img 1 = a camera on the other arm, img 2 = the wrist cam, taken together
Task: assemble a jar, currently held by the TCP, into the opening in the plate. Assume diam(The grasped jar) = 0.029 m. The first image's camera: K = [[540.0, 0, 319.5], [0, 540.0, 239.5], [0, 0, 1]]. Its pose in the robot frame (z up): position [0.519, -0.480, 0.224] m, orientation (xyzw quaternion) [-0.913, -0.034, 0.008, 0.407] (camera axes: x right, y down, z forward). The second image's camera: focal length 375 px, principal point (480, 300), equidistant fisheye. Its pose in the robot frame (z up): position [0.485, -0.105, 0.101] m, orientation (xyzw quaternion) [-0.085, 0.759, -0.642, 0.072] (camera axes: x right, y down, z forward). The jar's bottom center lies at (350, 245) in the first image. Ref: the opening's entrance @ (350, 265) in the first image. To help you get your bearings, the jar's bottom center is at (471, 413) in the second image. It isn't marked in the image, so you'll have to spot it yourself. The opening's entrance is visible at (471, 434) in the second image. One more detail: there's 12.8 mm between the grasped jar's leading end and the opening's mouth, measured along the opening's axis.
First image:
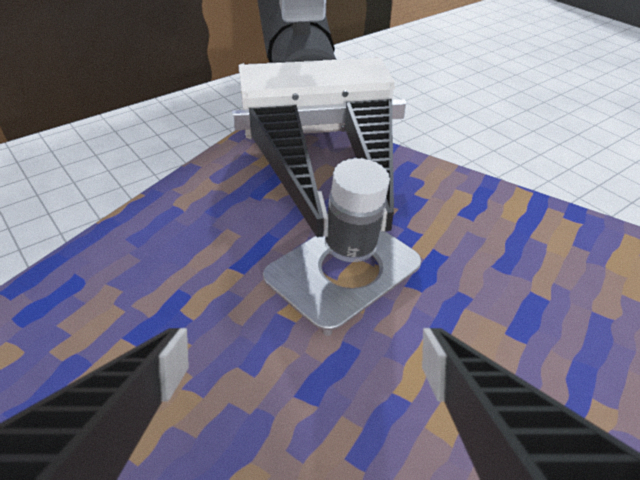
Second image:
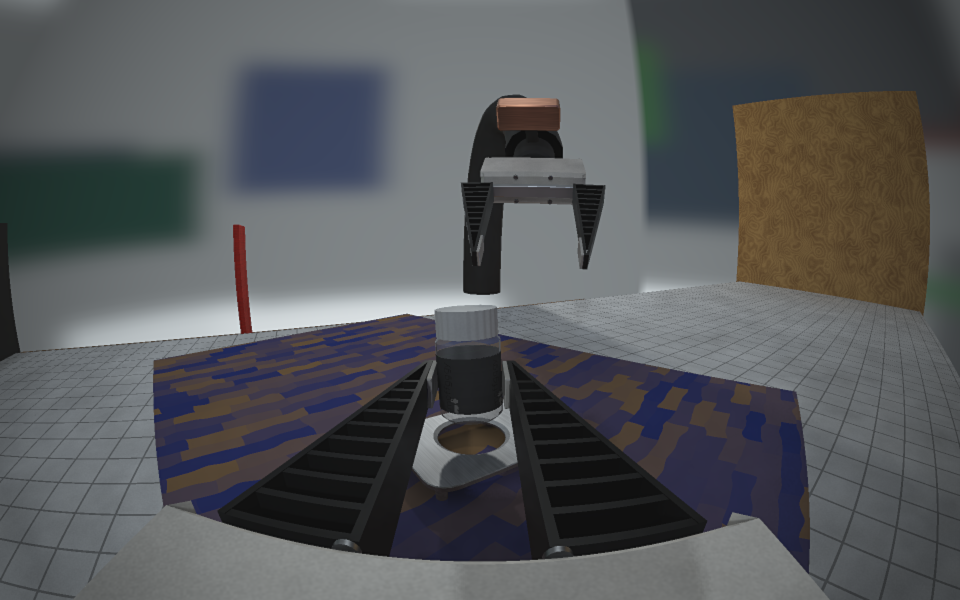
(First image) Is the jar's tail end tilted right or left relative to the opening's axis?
right
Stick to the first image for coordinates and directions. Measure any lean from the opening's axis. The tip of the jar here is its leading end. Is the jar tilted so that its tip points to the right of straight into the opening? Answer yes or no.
no
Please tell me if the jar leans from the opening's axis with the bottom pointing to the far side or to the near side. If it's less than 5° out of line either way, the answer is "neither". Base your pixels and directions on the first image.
neither
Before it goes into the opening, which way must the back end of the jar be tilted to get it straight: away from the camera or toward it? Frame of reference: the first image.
The back end must be tilted 4° away from the camera.
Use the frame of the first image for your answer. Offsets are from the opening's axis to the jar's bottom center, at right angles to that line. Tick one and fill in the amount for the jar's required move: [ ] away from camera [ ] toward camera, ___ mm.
Toward camera, 2.8 mm
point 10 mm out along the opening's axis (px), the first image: (351, 252)
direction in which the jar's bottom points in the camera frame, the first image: [-0.07, 0.69, 0.72]
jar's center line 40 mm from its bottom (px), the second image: (466, 329)
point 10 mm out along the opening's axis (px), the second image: (471, 416)
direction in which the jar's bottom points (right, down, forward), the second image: [0.05, 0.99, 0.09]
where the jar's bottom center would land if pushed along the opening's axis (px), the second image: (472, 437)
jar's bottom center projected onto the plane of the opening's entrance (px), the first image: (348, 261)
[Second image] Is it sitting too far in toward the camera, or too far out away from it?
Too far in toward the camera
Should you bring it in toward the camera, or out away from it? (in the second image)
Out away from it
